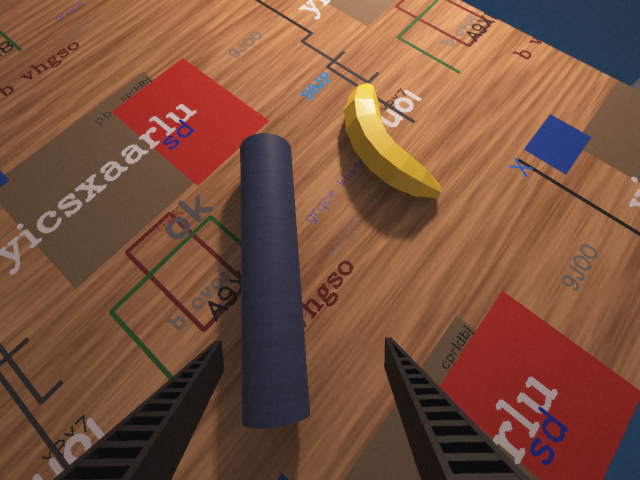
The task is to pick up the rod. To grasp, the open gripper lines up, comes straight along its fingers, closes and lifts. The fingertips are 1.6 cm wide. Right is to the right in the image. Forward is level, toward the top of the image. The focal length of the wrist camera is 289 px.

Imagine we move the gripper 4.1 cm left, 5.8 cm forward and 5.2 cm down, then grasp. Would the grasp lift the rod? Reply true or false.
true

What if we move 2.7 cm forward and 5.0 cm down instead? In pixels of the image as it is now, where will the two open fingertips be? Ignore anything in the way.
(251, 308) and (367, 306)

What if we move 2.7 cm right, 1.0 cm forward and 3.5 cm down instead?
(286, 333) and (414, 331)

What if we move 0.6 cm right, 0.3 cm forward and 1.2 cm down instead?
(242, 348) and (391, 345)
